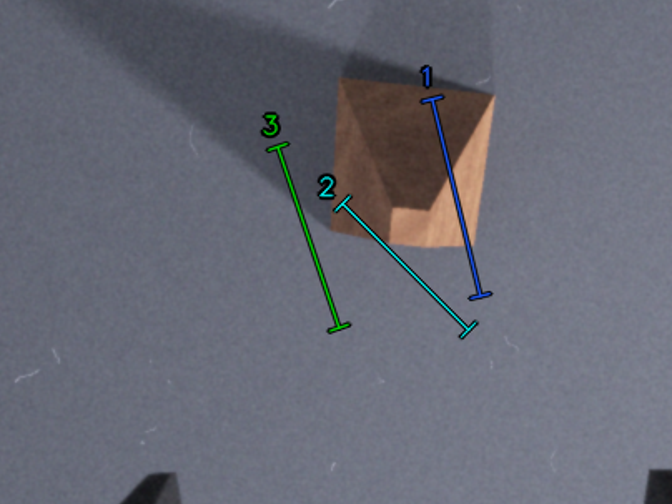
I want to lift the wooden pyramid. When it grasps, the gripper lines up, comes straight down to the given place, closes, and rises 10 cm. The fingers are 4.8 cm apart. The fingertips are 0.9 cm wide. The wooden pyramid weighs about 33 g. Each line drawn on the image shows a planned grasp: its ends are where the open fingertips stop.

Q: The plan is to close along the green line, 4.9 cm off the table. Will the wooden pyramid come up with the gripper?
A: No
